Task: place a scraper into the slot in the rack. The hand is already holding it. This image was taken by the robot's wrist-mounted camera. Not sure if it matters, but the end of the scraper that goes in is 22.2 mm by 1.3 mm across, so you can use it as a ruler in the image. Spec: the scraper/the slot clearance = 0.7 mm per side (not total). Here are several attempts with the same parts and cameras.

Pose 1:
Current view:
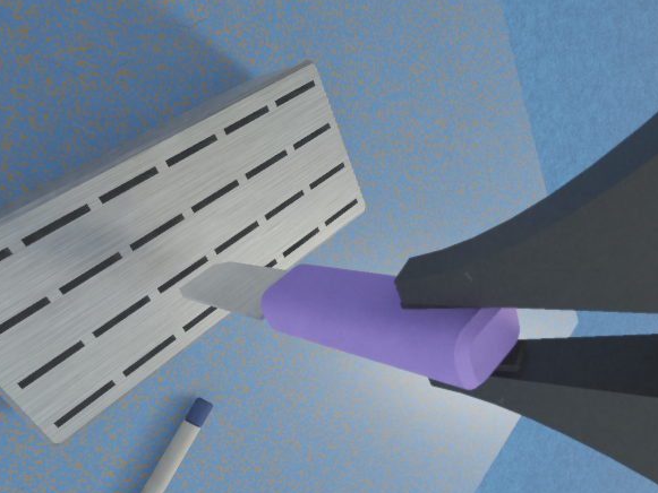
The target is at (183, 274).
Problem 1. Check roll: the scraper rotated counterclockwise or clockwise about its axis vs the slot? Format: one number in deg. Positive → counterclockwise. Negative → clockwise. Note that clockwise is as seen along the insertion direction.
0

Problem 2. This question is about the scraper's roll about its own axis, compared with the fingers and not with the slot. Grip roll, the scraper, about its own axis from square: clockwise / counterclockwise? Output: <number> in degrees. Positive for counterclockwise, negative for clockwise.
0

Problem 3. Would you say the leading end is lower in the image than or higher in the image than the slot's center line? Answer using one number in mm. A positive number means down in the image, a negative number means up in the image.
0.0

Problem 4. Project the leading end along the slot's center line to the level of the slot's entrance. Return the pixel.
(183, 274)

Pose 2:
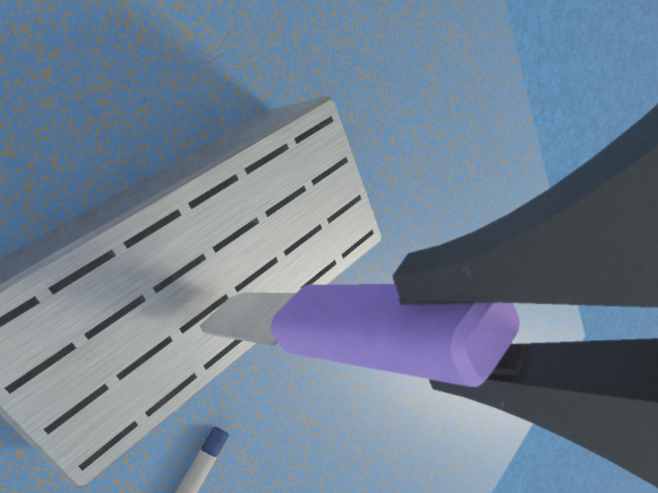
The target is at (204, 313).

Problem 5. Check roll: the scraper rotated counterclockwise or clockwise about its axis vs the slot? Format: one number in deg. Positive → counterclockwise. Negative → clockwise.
6

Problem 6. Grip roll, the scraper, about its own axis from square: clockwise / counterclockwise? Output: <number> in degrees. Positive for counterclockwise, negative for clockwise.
6

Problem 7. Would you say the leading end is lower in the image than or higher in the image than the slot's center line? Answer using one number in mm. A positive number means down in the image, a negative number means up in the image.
-1.7

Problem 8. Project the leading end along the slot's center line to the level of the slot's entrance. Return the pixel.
(209, 310)

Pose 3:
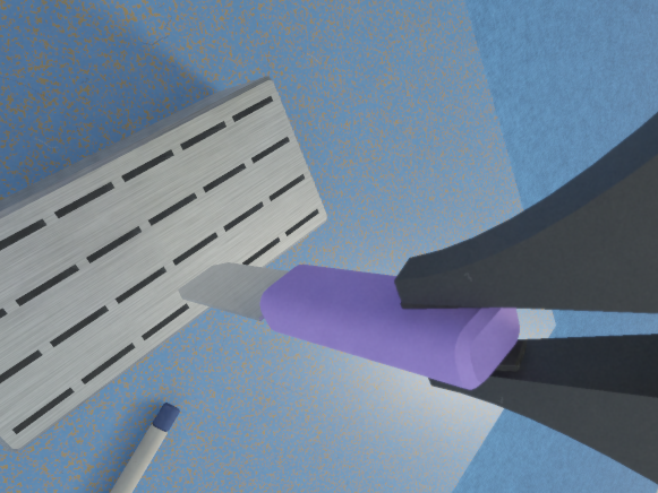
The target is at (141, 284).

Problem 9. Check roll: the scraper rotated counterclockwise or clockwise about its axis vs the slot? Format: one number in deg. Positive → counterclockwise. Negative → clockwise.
0

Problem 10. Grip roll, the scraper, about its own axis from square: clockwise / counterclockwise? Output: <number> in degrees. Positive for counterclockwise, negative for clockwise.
0

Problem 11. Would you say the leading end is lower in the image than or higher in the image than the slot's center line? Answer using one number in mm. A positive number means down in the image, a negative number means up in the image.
-7.4

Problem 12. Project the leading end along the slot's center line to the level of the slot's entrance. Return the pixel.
(163, 271)

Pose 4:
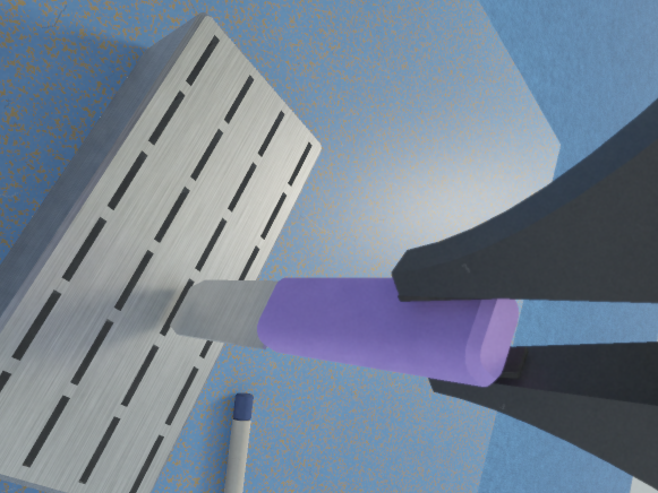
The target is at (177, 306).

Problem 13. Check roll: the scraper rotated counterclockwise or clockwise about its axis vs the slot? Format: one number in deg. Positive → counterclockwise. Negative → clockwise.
0

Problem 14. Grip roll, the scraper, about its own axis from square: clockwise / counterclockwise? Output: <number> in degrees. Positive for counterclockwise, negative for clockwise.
24

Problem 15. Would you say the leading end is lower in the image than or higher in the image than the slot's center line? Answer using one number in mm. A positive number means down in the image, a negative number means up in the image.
-0.4

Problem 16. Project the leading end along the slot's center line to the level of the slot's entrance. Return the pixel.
(177, 306)

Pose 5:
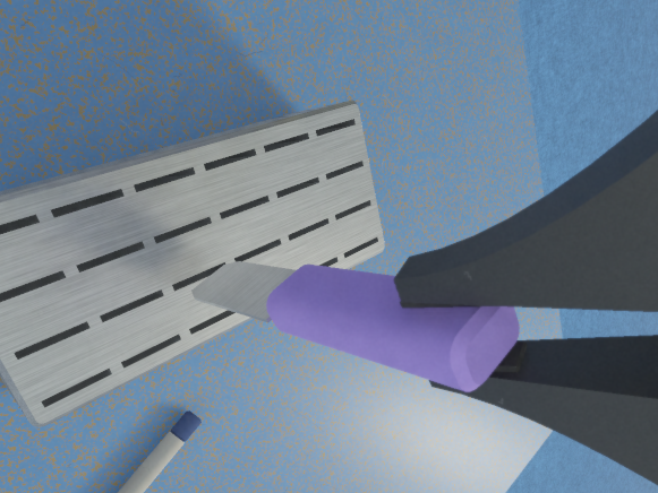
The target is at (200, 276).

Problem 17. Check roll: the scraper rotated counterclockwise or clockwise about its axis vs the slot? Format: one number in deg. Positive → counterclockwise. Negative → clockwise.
14

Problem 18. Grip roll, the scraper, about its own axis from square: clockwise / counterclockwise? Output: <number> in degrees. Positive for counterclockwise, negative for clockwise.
4

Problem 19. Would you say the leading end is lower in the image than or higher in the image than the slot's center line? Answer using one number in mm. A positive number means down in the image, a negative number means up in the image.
0.0

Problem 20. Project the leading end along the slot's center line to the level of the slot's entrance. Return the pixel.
(200, 276)

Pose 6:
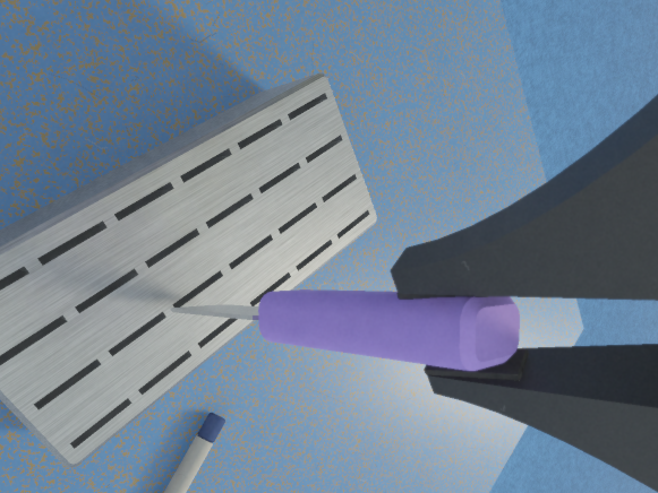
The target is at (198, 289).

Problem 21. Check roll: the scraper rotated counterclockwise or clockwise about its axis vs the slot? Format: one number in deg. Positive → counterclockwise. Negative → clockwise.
-32

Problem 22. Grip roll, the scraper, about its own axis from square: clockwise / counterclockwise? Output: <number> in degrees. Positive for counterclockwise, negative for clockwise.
-32

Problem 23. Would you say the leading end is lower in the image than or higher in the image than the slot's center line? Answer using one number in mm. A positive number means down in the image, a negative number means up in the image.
7.2

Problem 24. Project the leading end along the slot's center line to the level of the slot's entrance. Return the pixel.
(184, 305)
